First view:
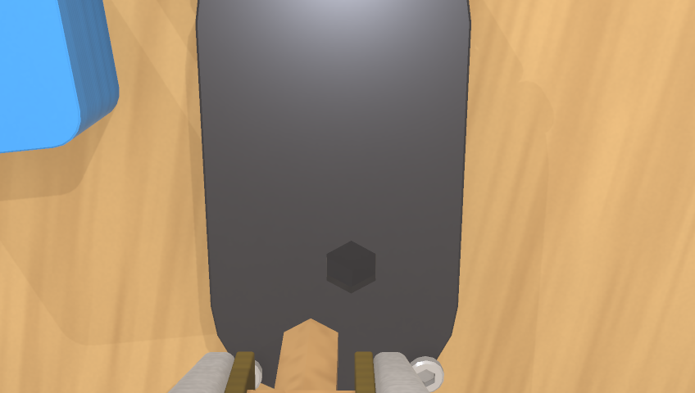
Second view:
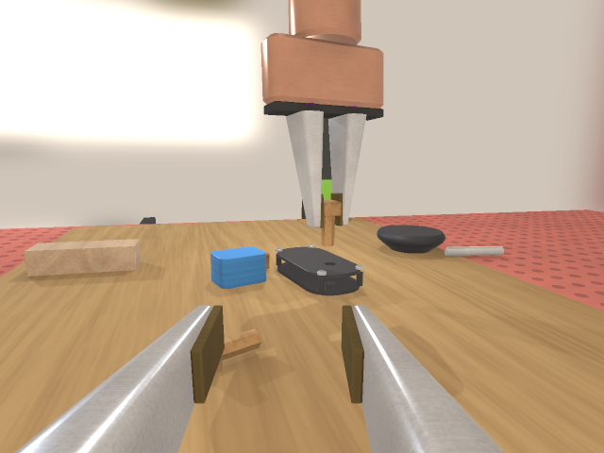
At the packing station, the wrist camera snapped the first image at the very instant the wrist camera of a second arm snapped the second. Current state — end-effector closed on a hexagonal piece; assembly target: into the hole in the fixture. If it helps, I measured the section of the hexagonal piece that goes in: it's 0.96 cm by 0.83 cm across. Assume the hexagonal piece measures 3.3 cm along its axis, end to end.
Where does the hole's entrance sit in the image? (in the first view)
x=351, y=267
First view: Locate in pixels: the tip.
x=311, y=346
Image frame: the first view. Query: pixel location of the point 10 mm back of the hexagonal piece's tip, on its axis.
x=307, y=380
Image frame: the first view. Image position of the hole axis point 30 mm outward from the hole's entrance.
x=353, y=351
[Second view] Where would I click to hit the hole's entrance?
x=330, y=263
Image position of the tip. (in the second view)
x=327, y=244
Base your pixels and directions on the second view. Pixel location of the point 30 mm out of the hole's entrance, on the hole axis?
x=331, y=225
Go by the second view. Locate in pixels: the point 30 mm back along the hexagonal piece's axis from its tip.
x=328, y=204
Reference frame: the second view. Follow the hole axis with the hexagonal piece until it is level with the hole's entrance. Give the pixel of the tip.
x=327, y=266
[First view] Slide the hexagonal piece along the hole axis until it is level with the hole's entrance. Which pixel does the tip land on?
x=314, y=300
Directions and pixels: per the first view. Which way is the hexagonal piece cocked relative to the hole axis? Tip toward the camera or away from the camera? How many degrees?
Toward, 1 deg
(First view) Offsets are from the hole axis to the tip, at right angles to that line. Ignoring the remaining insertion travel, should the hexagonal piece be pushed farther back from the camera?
No.
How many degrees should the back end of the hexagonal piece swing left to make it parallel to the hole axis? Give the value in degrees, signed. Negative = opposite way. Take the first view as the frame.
-1
